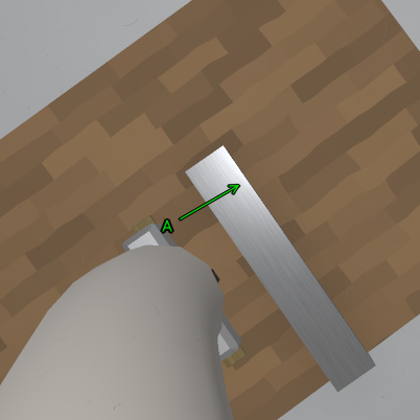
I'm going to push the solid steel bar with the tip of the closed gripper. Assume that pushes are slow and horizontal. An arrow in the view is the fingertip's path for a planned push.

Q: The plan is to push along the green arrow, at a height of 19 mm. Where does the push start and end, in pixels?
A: From (180, 219) to (238, 185)

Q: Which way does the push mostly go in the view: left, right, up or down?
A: right

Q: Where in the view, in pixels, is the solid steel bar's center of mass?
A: (280, 267)

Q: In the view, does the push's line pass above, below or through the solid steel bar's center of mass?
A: Above it

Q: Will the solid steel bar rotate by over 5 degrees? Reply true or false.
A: true
